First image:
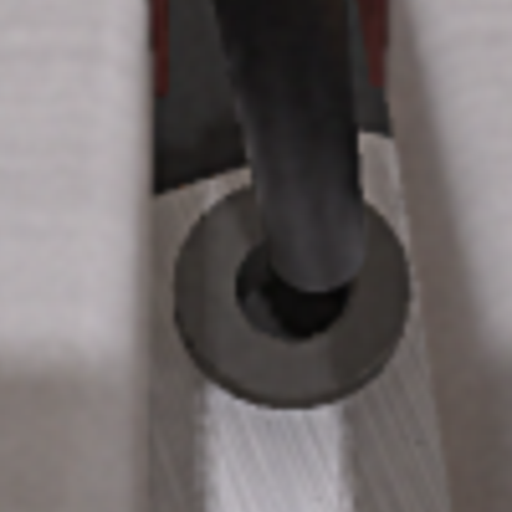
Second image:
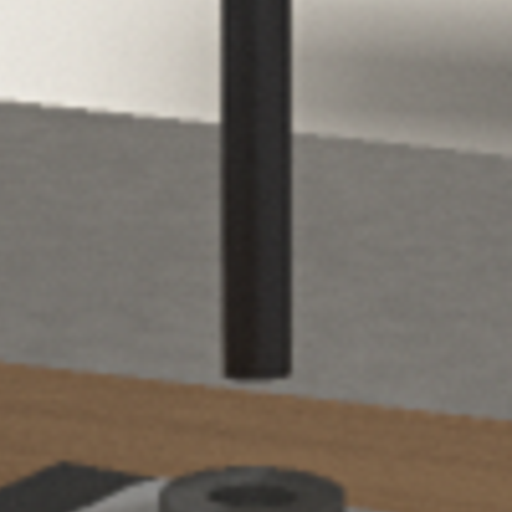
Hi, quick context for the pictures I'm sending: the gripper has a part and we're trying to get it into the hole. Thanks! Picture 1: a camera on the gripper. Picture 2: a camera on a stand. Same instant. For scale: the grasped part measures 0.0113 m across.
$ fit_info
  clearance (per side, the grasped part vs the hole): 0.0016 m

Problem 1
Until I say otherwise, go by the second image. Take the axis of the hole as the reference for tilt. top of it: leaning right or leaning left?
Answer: left
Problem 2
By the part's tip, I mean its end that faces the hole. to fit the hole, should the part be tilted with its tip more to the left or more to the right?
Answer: left
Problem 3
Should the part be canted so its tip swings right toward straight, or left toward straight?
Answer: Left
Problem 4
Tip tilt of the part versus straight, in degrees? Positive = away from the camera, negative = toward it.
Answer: -4°
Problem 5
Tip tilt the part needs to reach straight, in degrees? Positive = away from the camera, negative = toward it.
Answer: +4°
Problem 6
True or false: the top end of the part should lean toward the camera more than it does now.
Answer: True
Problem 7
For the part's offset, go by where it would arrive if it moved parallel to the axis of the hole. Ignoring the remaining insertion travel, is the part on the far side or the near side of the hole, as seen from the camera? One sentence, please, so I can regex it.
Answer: It is on the near side.
